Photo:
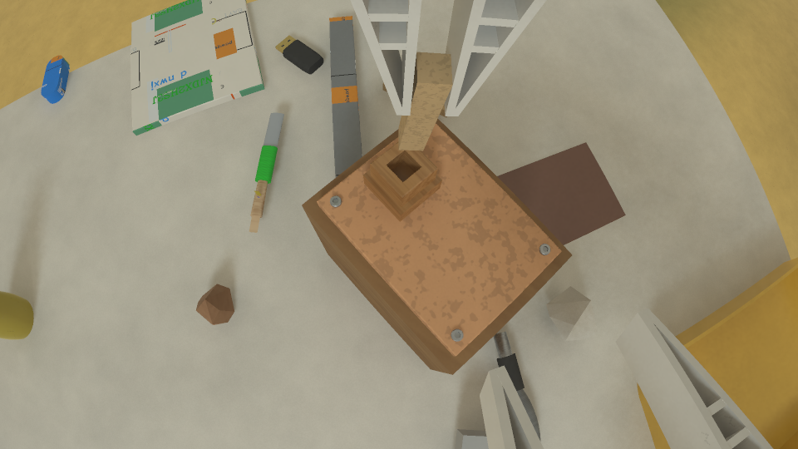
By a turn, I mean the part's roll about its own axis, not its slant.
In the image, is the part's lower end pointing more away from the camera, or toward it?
Away
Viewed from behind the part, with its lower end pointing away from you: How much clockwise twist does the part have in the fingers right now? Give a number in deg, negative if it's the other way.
0.3
